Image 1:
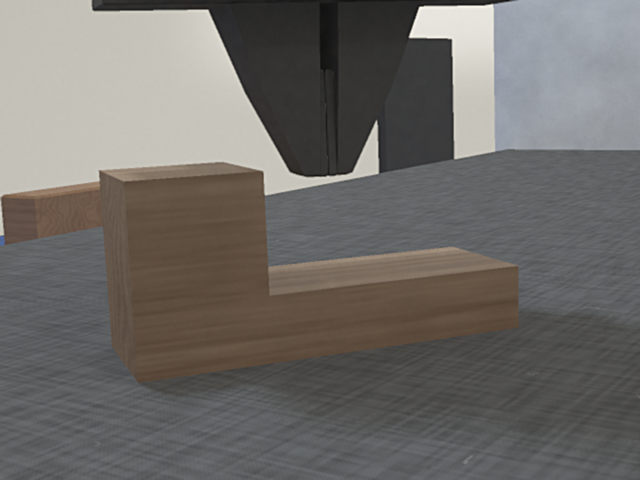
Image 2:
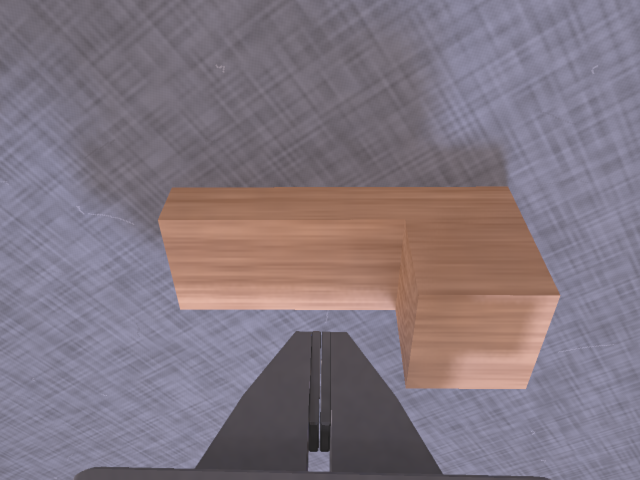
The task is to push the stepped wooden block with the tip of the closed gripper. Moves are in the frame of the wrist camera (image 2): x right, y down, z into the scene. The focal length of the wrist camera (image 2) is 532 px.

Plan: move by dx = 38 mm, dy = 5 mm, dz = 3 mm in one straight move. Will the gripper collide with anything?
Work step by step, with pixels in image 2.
Path of the gripper's tip: (321, 345) to (454, 359)
Height above the table: 44 mm to 44 mm
After 16 mm, a finger hits the stepped wooden block at (412, 347).
Answer: Yes.
